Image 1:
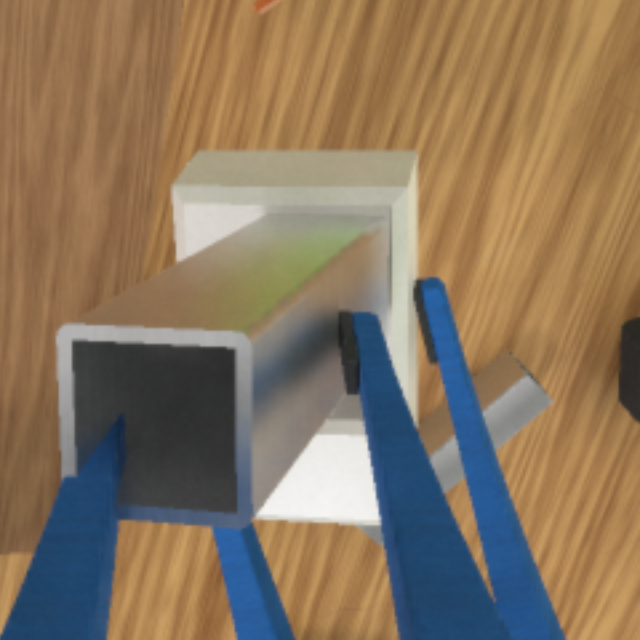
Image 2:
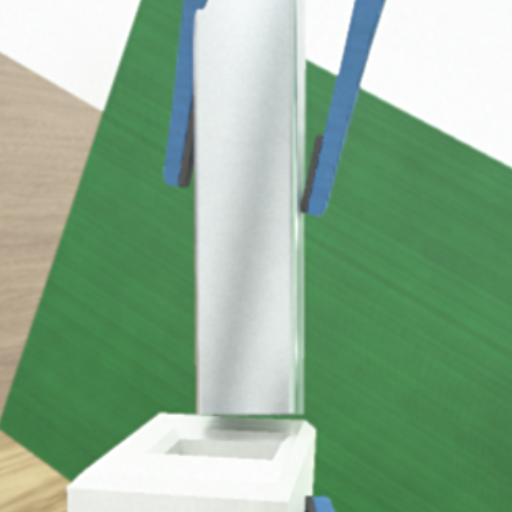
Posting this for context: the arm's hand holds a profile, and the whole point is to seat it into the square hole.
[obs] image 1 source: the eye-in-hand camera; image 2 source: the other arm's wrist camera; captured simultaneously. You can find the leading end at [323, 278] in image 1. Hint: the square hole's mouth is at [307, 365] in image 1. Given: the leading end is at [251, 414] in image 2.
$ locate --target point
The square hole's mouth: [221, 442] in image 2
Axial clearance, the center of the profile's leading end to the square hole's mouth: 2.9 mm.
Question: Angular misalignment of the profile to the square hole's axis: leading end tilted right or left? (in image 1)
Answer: right
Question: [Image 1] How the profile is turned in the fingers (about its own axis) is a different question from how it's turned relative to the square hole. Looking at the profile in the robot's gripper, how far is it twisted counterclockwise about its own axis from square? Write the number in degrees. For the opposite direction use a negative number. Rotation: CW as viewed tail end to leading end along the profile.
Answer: -1
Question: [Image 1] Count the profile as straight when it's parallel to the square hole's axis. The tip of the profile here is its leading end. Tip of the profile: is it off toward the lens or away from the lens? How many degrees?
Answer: Away from the lens, 9°
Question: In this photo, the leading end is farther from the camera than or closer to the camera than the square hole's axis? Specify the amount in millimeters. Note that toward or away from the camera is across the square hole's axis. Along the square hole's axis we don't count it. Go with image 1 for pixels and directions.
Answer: 16.2 mm closer
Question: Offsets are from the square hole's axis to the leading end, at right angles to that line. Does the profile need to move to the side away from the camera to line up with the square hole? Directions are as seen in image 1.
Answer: Yes
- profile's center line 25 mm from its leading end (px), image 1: [289, 309]
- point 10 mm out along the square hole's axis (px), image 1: [298, 391]
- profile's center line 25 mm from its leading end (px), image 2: [251, 291]
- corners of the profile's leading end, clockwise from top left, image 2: [195, 414], [295, 412], [303, 414], [213, 415]
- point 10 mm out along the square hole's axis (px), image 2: [223, 391]
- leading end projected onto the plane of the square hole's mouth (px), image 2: [251, 427]
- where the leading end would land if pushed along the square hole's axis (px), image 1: [326, 272]
